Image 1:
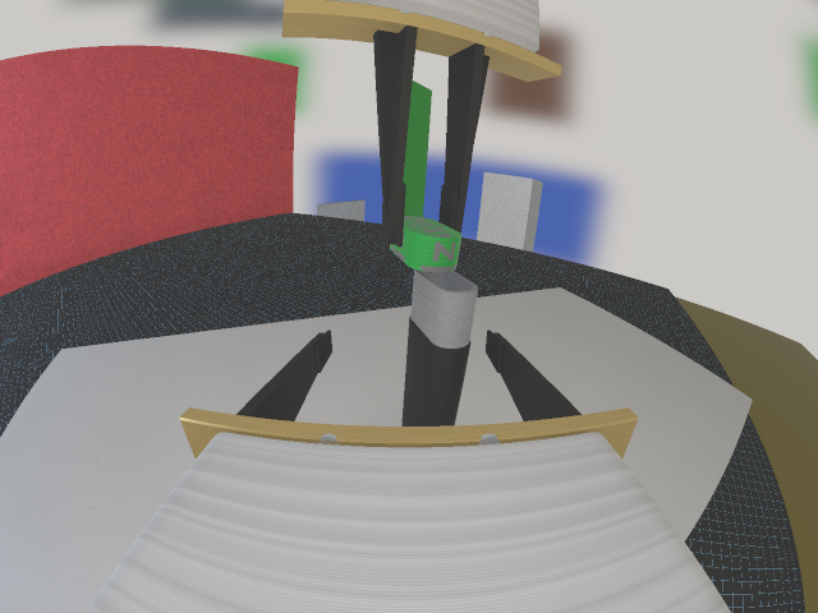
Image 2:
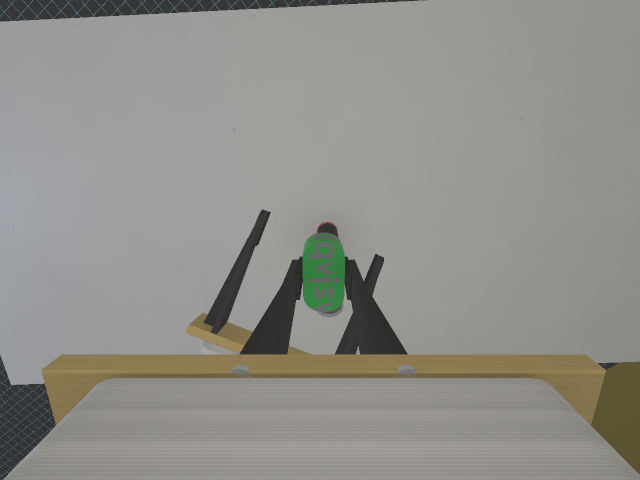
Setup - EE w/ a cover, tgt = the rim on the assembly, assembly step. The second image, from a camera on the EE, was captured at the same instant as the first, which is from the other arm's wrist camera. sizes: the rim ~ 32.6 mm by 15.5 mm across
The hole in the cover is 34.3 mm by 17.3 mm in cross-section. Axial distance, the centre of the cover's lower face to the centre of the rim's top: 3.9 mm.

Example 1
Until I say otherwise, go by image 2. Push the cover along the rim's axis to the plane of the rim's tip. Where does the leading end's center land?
(323, 263)
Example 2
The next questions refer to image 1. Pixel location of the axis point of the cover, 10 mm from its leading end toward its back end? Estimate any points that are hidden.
(423, 232)
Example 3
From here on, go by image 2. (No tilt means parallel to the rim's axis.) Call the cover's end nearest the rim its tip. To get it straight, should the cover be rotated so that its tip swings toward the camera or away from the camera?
Away from the camera
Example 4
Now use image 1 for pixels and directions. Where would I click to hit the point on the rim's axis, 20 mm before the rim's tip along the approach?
(449, 224)
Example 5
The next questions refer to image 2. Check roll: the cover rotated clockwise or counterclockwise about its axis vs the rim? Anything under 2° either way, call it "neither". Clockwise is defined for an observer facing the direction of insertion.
neither
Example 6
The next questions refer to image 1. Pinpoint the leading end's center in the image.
(421, 256)
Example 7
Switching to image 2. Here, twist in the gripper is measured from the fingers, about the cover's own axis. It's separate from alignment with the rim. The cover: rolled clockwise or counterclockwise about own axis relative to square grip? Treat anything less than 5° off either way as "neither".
neither
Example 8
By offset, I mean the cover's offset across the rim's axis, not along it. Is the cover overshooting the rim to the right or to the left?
left
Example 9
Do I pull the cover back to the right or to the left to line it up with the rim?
right
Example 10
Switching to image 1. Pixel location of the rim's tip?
(444, 277)
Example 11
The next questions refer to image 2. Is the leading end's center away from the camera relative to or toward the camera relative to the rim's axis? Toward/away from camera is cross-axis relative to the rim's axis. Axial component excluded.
Toward
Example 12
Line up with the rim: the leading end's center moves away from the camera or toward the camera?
Away
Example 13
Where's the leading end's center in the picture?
(323, 266)
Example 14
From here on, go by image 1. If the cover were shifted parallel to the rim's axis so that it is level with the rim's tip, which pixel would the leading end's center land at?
(420, 265)
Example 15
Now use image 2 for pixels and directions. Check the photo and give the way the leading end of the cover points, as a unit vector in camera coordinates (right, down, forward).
[-0.02, -0.30, 0.95]
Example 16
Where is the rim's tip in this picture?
(329, 290)
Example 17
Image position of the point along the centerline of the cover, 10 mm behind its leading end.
(323, 274)
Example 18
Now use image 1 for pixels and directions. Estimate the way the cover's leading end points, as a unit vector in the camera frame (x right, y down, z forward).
[-0.10, 0.89, 0.44]
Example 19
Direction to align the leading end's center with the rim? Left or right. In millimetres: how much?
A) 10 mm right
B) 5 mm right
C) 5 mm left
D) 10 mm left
A
